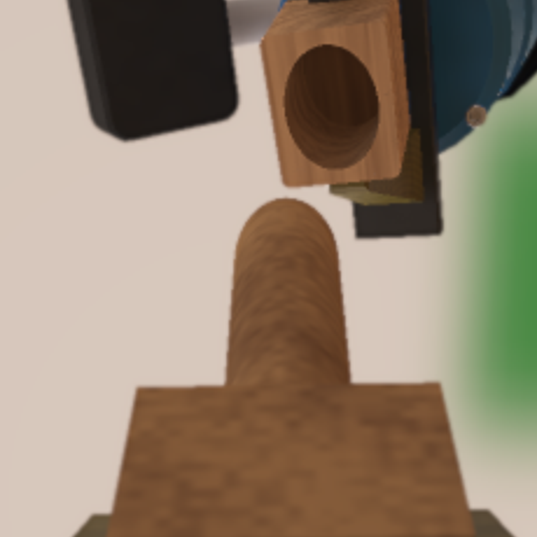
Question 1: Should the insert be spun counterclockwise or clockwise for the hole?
Counterclockwise

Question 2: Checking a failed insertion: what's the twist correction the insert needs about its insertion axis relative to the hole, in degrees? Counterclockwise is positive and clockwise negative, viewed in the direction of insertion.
8.3°

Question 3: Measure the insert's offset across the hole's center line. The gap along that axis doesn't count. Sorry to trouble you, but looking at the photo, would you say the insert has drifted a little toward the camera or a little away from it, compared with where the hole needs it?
away

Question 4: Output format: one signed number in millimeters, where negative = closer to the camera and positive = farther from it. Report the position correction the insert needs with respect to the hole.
-1.8

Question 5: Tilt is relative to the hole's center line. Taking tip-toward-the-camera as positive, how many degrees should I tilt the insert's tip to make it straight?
3.9 degrees

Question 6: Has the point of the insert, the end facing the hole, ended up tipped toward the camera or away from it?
Away from it

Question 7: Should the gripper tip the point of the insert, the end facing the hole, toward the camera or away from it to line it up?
Toward the camera

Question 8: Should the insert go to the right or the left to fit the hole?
It should go to the left.

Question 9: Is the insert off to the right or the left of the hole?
It's off to the right.

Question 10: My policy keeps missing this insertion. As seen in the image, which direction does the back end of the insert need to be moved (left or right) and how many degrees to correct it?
Left, 8.5 degrees

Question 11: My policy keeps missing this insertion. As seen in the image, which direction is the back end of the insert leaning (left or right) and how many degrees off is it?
Right, 8.5 degrees
